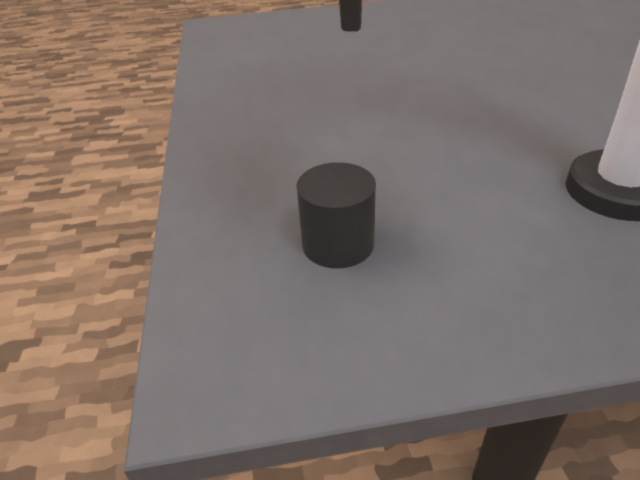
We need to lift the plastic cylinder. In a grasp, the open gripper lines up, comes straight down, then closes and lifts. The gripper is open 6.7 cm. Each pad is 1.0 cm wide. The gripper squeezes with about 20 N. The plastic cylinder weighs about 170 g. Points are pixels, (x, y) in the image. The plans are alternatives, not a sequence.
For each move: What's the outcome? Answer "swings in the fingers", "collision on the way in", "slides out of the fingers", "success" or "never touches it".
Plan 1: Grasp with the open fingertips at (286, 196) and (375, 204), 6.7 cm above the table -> never touches it
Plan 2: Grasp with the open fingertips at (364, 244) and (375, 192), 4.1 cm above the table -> slides out of the fingers
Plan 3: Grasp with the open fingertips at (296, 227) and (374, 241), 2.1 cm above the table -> success
